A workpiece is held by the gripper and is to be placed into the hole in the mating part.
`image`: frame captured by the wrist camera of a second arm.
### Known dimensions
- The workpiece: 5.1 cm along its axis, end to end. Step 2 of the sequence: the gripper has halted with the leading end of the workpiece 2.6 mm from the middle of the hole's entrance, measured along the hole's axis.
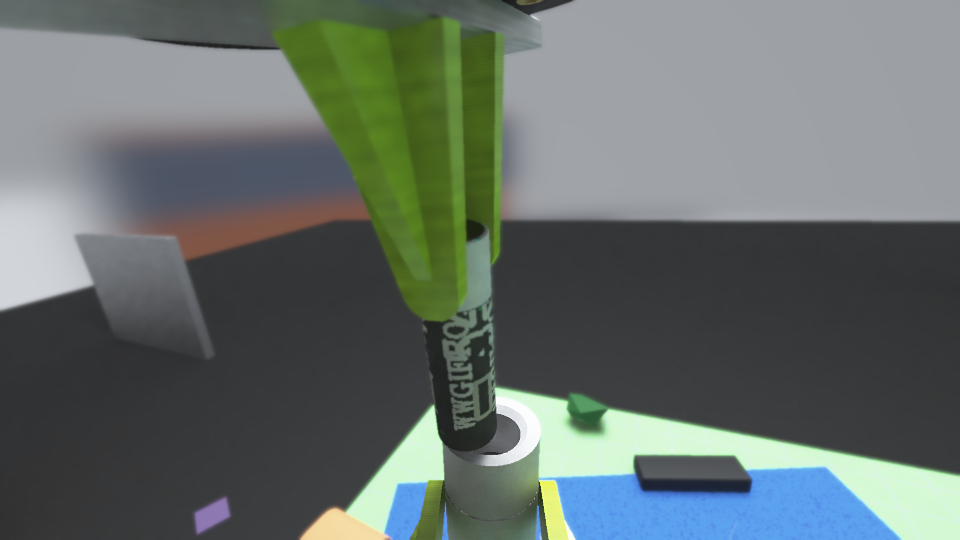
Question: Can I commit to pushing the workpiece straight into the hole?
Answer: Not yet. Swing the workpiece's tail end 2° right and 8° farther from the camera, pivoting on its tip. Shift the workpiece 5.7 mm right and 2.8 mm farther from the camera. Then slide it straight in.
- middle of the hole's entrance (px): (490, 427)
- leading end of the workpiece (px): (467, 426)
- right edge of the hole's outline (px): (520, 426)
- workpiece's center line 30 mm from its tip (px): (457, 322)
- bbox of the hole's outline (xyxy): [461, 407, 520, 449]
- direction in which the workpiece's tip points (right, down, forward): [0.05, 0.90, 0.44]
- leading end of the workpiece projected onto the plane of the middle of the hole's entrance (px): (467, 435)
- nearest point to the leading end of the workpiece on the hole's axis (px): (490, 418)
